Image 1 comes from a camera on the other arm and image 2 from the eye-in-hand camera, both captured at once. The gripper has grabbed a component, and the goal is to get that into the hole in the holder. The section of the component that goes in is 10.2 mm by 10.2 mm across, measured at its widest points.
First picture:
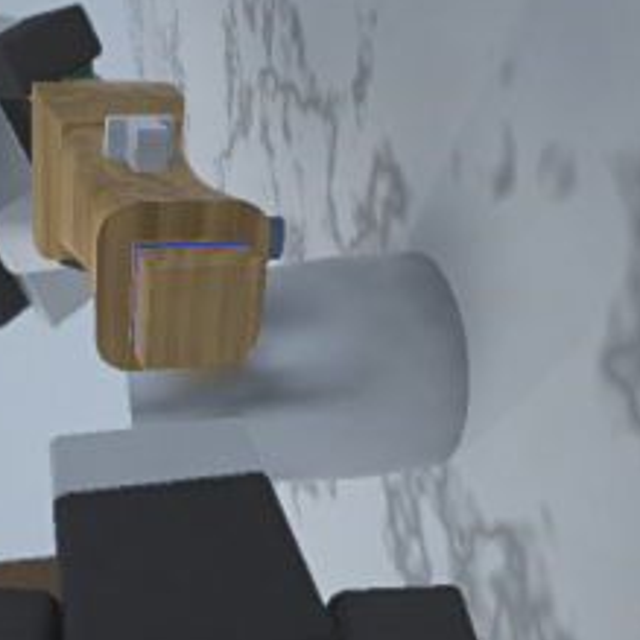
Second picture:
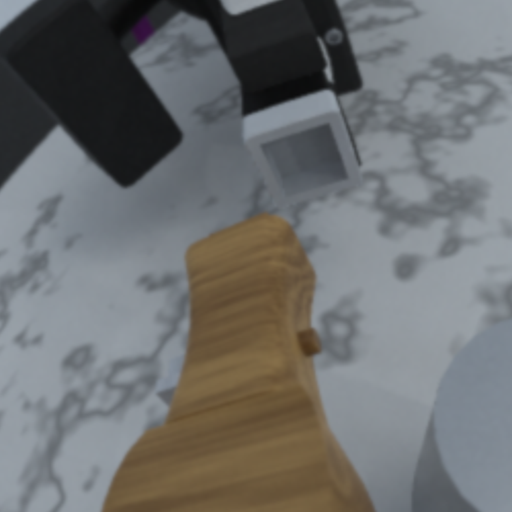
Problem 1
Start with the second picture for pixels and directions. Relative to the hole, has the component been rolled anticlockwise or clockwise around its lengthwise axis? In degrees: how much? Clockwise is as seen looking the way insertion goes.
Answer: anticlockwise, 4°
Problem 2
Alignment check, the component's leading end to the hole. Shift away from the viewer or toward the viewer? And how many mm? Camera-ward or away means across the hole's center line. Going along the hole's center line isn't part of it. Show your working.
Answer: The second picture: leading end at (251, 244), hole at (305, 161)
The first picture: leading end at (201, 317), hole at (150, 501)
Let g be the gap along the axis, d the offset away from the second picture's camera, and s the offset to the right in the second picture
s ≈ -10.4 mm
In the second picture it looks 11.7 mm out along the axis: 0.53 g + 0.84 d + 0.09 s = 11.7
In the first picture it looks 7.9 mm across the axis (right is positive): 0.99 d + 0.11 s = 7.9
Solving: g = 9.4 mm, d = 9.1 mm
So: toward, 9.1 mm
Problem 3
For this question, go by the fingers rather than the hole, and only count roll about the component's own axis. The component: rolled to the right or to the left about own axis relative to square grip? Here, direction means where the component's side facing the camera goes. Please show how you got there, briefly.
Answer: Across its leading end, its midline runs from (225, 254) to (278, 234)
Square in the fingers, that would run from (222, 244) to (281, 245)
So it's rolled about 26° to the left
So: left
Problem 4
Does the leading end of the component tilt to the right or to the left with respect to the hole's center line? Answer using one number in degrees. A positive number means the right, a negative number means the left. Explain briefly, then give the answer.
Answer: Leading end at (251, 244)
30 mm back along its center line: (251, 384)
If it were straight, that would be at (258, 395)
The difference has a component of 5.5 px to the left
At about 7.84 px/mm, that's 5.5 / 7.84 = 0.7 mm
Its tail end leans asin(0.7 / 30) = 1° that way, so its leading end points to the right
So: 1
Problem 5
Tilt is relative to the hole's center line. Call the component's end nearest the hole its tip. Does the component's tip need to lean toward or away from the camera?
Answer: It needs to lean toward the camera.
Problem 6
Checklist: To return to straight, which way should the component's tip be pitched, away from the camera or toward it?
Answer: The tip should be pitched 4° toward the camera.
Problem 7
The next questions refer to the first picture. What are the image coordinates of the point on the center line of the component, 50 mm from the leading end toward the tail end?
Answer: (106, 169)
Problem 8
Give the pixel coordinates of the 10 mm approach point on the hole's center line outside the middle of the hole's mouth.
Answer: (135, 435)
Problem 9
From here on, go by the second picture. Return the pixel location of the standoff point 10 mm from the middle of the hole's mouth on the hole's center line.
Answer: (312, 195)
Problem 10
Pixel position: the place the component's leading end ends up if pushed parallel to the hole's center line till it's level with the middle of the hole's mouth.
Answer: (249, 211)
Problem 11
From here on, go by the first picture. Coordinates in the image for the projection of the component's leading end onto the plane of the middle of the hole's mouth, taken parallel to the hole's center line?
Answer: (225, 369)
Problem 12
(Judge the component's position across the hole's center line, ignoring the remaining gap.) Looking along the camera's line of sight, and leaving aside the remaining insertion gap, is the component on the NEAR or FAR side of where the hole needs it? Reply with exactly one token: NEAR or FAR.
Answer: NEAR
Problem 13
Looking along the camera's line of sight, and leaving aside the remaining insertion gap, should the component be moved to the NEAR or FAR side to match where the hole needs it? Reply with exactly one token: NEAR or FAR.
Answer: FAR
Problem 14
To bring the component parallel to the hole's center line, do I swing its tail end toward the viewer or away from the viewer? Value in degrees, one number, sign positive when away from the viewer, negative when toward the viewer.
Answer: 1
